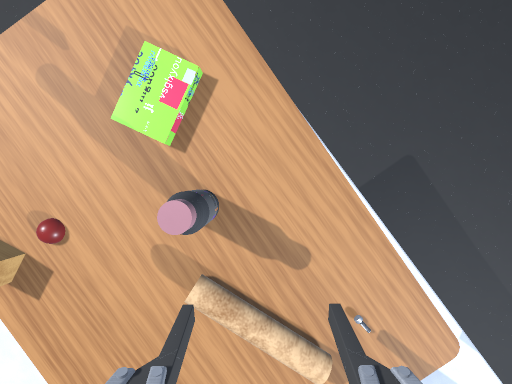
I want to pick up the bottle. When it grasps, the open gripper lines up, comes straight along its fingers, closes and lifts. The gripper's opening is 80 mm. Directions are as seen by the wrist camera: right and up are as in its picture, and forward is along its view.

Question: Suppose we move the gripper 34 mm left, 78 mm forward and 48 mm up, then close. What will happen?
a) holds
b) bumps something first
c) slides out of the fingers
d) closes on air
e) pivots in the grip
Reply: b

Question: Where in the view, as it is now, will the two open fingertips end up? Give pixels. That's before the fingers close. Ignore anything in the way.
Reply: [175, 219] and [266, 218]

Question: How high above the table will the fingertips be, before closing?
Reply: 86 mm
